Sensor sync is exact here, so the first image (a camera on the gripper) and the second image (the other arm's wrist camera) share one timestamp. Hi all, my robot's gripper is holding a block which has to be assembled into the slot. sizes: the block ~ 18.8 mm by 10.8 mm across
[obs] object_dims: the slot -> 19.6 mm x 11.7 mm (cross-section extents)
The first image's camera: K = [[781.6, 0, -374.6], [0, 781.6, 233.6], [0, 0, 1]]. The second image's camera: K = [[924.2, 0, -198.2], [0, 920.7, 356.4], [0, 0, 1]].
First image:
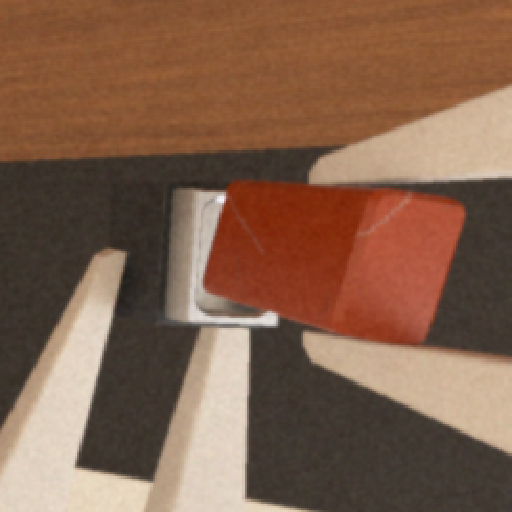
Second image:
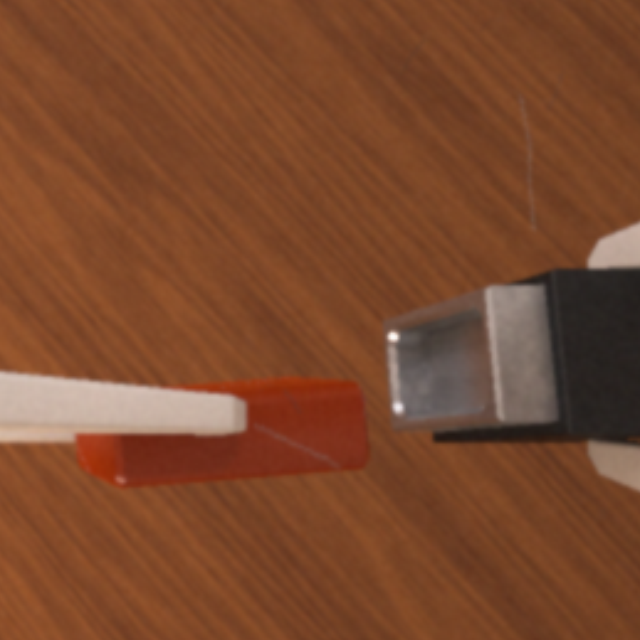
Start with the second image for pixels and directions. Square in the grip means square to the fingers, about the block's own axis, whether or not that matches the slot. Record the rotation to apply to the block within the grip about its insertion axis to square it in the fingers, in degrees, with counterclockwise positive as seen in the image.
+9°

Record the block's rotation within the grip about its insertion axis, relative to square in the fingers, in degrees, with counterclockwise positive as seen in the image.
-9°

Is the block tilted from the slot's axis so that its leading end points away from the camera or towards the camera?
Away

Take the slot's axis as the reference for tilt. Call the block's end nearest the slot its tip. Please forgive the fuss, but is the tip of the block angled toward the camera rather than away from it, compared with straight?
No

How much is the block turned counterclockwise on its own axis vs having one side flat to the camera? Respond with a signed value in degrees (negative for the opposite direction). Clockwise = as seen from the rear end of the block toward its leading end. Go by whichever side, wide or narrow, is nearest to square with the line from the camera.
-7

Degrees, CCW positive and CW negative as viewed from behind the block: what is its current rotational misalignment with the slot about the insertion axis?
-8°

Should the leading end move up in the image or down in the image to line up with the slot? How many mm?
Up, 6.7 mm

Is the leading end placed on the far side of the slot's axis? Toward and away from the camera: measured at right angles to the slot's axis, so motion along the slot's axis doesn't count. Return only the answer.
Yes

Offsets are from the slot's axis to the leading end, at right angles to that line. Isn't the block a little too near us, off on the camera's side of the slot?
No
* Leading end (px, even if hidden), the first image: (247, 241)
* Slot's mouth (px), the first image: (236, 257)
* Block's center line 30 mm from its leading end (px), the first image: (401, 269)
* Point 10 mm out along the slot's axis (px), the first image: (280, 262)
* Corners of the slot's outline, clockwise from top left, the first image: (205, 200), (276, 202), (267, 315), (198, 312)
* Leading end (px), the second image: (328, 419)
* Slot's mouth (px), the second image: (434, 365)
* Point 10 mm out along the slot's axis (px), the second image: (349, 366)
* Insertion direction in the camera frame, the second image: [0.99, -0.01, -0.10]
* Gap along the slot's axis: 11.6 mm
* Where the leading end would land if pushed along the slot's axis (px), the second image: (423, 419)
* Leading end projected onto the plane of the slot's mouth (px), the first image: (199, 237)
